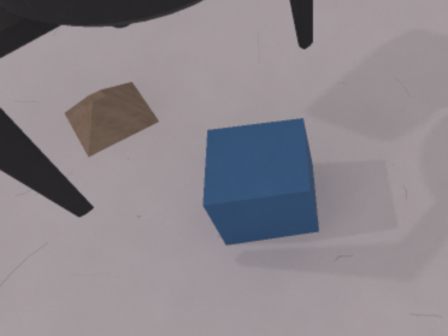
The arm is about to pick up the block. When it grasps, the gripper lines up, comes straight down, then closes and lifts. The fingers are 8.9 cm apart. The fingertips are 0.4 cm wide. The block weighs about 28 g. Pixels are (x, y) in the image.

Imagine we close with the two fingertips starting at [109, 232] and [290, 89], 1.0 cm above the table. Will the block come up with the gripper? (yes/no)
no
